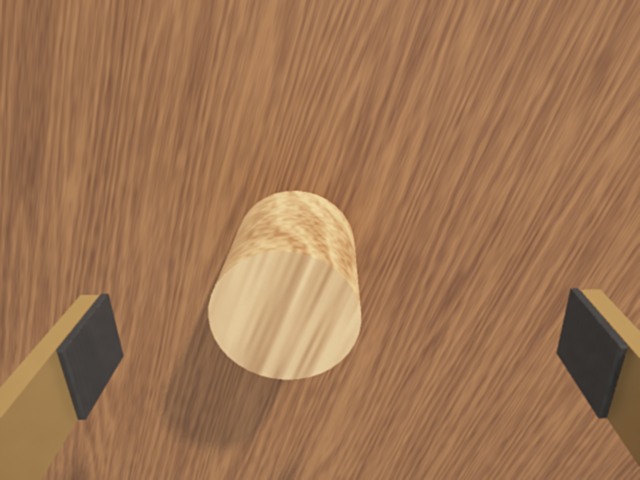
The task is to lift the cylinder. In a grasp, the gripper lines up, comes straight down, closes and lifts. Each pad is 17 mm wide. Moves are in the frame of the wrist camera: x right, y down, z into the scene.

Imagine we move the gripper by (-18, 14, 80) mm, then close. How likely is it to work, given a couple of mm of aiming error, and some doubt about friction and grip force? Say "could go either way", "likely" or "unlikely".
could go either way
